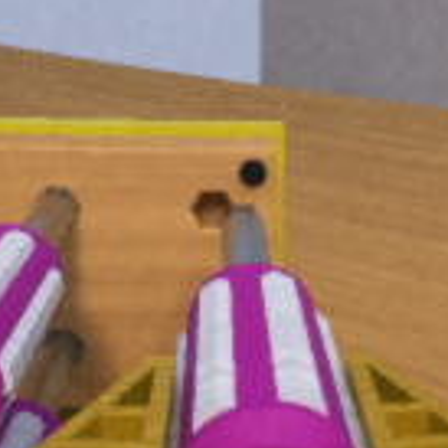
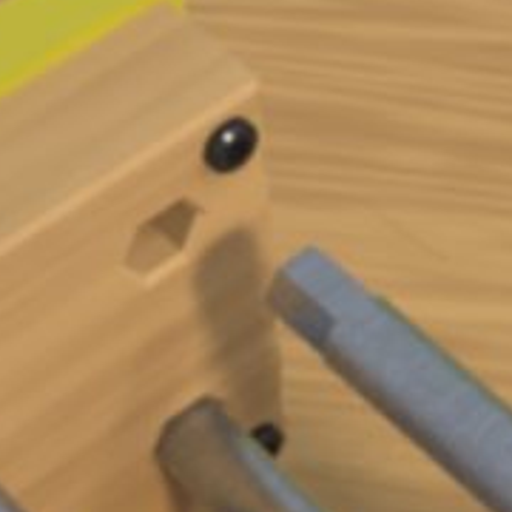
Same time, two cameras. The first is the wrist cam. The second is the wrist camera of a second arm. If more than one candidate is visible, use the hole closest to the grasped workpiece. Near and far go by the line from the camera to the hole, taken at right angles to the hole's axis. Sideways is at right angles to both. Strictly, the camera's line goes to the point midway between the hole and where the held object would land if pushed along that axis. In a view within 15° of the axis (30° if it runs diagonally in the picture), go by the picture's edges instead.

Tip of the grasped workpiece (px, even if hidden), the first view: (241, 221)
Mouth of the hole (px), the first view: (212, 212)
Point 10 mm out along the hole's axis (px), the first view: (212, 223)
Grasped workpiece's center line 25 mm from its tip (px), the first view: (245, 253)
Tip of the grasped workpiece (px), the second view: (294, 277)
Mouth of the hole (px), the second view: (165, 243)
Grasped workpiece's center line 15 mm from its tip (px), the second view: (388, 360)
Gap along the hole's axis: 14.2 mm
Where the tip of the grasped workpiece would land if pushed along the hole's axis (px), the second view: (211, 202)
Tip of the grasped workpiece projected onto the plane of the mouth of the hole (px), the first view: (241, 205)

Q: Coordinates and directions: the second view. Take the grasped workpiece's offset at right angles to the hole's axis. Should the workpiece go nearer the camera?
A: Yes

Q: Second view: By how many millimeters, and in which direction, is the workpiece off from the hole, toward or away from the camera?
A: 1.4 mm away from the camera
